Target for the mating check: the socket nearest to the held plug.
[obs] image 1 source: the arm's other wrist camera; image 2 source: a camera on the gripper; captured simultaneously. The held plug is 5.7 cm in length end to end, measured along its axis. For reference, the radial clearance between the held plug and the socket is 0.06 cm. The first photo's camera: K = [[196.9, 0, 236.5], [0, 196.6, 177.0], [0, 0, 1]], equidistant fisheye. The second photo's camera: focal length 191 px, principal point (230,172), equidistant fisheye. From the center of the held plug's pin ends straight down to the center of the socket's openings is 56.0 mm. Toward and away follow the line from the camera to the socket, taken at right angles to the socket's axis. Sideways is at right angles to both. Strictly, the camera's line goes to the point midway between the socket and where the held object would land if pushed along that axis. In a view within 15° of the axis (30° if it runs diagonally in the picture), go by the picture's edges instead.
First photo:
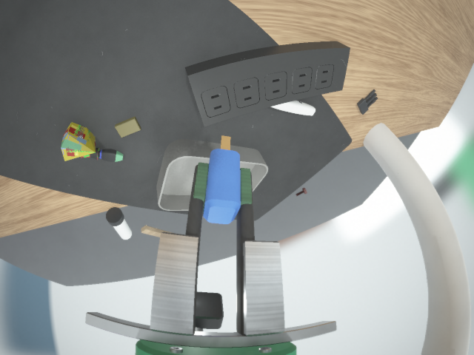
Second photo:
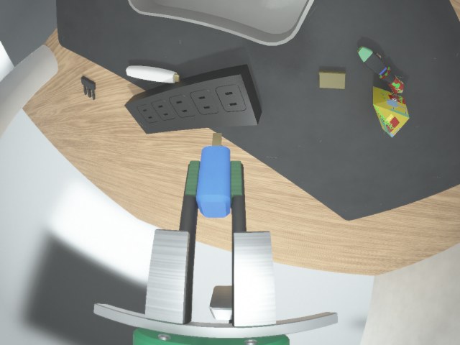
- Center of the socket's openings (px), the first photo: (216,102)
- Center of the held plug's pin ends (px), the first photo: (224,143)
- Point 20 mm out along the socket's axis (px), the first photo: (222,113)
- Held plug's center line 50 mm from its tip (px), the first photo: (221,204)
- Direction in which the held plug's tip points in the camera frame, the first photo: [0.00, -0.80, 0.60]
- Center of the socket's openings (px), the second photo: (230,98)
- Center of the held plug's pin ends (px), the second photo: (217,139)
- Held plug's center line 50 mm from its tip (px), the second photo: (214,199)
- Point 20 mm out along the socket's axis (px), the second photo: (224,111)
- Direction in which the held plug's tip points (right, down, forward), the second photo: [0.00, -0.80, 0.60]
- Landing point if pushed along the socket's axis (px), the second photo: (238,98)
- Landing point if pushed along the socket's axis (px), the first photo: (208,104)
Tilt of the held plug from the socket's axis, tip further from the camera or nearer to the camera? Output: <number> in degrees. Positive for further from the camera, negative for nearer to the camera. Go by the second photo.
11
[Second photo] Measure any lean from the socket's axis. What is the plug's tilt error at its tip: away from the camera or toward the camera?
The tip is off by 11° away from the camera.
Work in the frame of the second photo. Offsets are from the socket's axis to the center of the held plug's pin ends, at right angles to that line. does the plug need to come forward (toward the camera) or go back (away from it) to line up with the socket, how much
back, 5.2 mm
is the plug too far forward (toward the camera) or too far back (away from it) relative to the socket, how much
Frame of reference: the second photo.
too far forward, 5.2 mm
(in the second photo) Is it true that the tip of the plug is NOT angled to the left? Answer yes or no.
no
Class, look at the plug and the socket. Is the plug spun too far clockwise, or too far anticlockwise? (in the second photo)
clockwise
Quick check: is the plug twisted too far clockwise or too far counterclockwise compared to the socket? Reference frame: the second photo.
clockwise
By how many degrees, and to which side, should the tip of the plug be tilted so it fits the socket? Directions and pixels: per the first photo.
18° to the left
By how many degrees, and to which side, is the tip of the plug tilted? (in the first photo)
18° to the right
